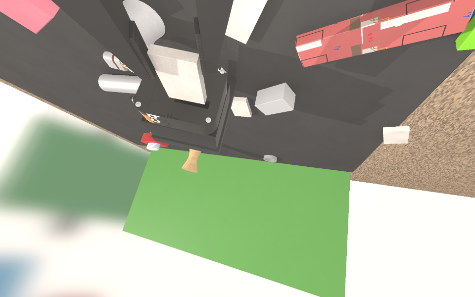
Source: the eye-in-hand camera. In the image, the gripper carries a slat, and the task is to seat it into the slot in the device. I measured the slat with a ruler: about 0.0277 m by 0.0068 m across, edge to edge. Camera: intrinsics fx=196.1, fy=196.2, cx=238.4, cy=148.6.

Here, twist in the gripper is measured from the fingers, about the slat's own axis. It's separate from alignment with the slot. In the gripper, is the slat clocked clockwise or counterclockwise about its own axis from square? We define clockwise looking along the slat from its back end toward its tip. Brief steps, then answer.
Across its tip, its midline runs from [170, 93] to [205, 100]
Square in the fingers, that would run from [169, 98] to [206, 95]
So it's rolled about 19° clockwise
So: clockwise

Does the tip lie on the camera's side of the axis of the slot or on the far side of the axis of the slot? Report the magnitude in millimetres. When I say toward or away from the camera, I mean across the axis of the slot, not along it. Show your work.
Tip at [188, 97], slot at [192, 101]
Gap along the axis ≈ 8.7 mm
Pushed straight in, it lands at [190, 102]
Its miss has a component of 0.8 px towards the camera
Scale that way ≈ 1.1 px/mm
Offset = 0.8 / 1.1 = 0.7 mm
So: camera's side, 0.7 mm

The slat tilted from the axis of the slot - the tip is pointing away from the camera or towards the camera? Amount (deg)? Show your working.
Tip at [188, 97]
30 mm back along its center line: [179, 71]
If it were straight, that would be at [179, 71]
The difference has a component of 0.0 px towards the camera
At about 1.37 px/mm, that's 0.0 / 1.37 = 0.0 mm
Its back end leans asin(0.0 / 30) = 0° that way
So: 0 degrees

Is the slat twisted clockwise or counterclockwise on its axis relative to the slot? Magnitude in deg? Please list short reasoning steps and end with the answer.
Across its tip, its midline runs from [170, 93] to [205, 100]
Matched to the slot, that would run from [170, 93] to [205, 101]
So it's rolled about 1° counterclockwise
So: counterclockwise, 1 degree

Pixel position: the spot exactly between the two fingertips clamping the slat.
[178, 69]

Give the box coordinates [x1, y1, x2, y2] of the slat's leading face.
[169, 89, 206, 104]

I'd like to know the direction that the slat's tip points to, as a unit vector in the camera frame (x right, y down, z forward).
[-0.07, 0.28, 0.96]

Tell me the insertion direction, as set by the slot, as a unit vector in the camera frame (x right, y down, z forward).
[-0.07, 0.28, 0.96]

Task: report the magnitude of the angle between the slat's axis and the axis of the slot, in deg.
0 degrees
